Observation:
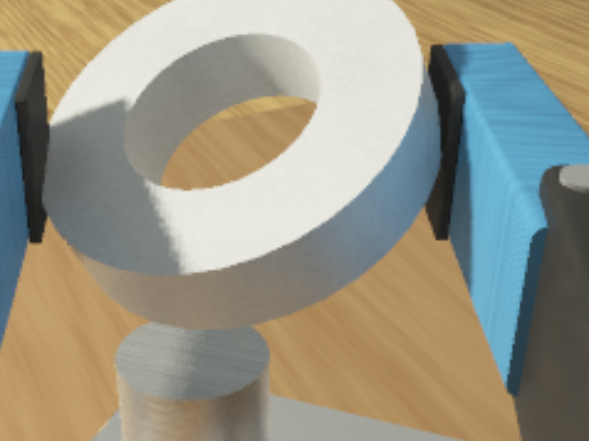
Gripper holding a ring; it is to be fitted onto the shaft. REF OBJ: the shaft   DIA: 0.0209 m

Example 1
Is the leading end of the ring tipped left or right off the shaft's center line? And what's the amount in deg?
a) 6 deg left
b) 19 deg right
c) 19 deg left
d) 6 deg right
b

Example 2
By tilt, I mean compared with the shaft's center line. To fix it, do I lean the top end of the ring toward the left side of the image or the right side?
Right side

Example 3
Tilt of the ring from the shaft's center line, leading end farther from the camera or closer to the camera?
farther

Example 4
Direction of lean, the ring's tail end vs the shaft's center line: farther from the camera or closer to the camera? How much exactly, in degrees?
closer, 22 deg

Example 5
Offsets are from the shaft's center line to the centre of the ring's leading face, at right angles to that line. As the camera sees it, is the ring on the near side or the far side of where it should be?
the far side

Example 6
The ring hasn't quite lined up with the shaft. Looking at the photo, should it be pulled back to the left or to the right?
It should be pulled back to the left.
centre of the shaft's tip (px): (192, 354)
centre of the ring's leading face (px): (250, 169)
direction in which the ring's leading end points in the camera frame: [0.39, 0.60, 0.70]
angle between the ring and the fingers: 73 deg
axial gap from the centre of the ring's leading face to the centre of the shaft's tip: 25 mm
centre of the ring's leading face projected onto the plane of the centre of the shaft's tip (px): (254, 331)
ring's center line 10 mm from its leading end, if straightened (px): (248, 95)
